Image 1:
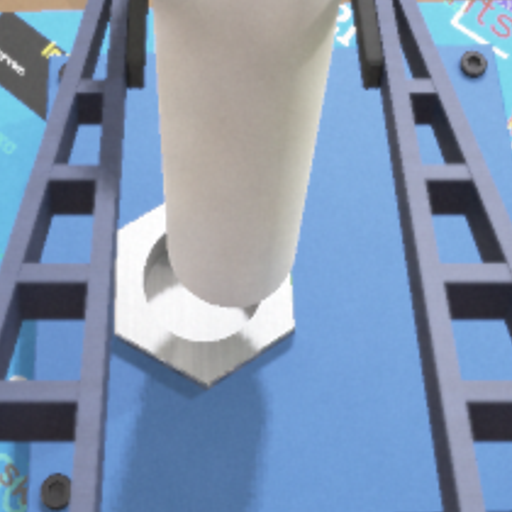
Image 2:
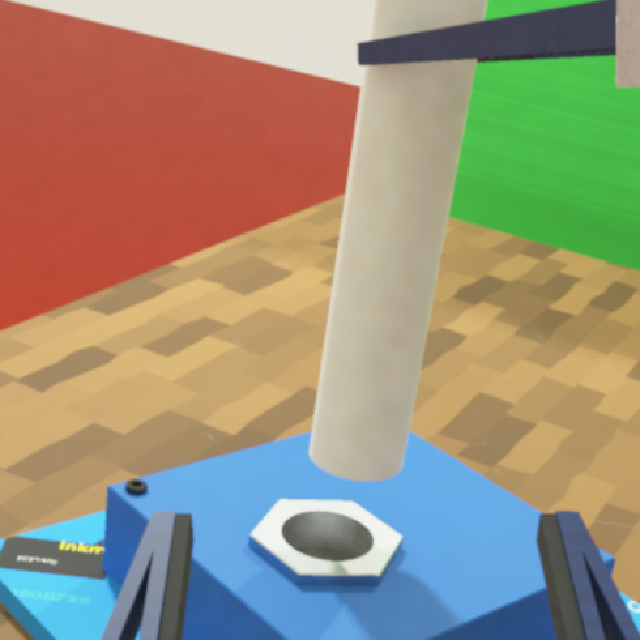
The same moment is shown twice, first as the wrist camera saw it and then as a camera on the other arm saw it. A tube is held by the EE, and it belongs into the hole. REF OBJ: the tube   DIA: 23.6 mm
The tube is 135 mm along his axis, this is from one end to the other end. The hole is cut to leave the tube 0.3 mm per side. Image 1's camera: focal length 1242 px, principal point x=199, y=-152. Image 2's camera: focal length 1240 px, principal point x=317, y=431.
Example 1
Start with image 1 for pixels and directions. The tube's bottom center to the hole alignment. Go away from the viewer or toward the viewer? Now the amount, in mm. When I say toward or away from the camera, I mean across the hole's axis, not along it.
0 mm
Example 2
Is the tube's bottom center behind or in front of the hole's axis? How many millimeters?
0 mm
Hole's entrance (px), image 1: x=203, y=278
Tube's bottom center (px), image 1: x=231, y=242
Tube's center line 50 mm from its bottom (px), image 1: x=238, y=126
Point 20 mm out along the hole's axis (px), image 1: x=204, y=242
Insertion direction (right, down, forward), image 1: [0.00, 0.60, 0.80]
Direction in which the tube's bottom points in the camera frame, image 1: [0.00, 0.60, 0.80]
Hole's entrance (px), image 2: x=327, y=535
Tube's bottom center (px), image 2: x=356, y=457
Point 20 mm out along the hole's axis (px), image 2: x=338, y=466
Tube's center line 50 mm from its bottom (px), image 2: x=386, y=268
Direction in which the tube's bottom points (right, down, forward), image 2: [-0.13, 0.88, 0.45]
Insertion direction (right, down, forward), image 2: [-0.13, 0.88, 0.45]
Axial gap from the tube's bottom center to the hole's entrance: 22 mm
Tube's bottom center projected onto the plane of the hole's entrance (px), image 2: x=344, y=531
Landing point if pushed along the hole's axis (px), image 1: x=229, y=280
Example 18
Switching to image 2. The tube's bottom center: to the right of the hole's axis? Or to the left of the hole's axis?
Right
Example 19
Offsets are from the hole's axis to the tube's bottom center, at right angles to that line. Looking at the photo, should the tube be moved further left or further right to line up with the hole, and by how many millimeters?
Further left, 4 mm
